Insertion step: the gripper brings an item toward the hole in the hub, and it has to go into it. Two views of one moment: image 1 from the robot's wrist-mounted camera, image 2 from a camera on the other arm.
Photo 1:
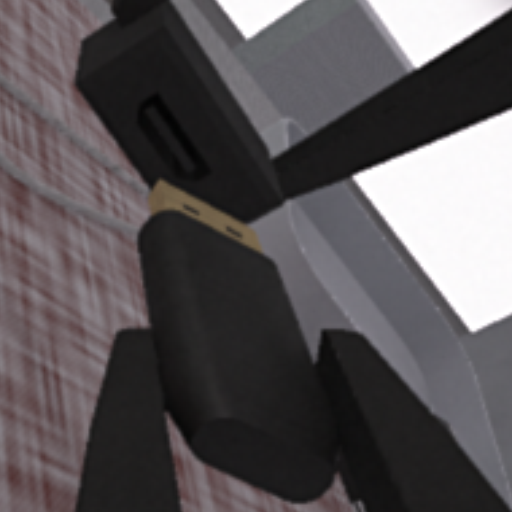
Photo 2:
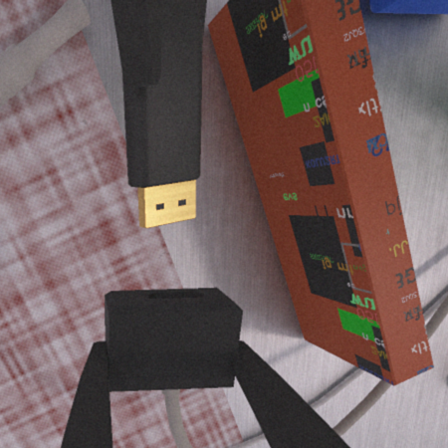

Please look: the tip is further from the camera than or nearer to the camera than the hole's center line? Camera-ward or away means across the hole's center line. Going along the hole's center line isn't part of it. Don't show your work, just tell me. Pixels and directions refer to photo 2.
Nearer
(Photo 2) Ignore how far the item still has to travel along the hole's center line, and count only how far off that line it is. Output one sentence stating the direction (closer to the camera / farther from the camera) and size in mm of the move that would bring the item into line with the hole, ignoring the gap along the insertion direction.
Move it 1.8 mm farther from the camera.
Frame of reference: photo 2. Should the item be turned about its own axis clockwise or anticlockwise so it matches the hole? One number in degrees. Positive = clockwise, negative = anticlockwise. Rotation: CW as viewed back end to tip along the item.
24
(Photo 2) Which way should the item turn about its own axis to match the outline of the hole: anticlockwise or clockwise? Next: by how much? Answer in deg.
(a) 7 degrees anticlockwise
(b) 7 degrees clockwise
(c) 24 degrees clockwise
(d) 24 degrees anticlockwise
c
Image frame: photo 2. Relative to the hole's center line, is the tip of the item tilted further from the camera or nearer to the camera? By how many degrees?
Further, 4 degrees
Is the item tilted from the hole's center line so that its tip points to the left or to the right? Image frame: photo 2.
Right
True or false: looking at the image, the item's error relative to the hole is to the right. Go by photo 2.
False
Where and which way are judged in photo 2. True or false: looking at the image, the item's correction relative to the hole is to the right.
True
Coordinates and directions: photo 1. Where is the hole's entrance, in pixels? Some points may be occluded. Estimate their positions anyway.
(170, 141)
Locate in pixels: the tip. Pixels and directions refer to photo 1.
(197, 218)
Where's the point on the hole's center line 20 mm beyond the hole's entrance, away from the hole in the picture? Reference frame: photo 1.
(175, 204)
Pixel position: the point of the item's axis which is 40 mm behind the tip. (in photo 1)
(256, 434)
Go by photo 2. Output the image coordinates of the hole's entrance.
(176, 294)
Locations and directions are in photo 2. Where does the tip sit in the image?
(165, 222)
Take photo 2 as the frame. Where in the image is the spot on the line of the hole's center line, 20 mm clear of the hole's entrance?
(180, 214)
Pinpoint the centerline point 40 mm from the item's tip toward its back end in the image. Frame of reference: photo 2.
(162, 16)
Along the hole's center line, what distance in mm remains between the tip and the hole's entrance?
18.4 mm
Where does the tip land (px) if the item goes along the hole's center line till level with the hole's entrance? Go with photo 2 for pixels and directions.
(162, 296)
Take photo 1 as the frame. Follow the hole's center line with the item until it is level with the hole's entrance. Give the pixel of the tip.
(190, 159)
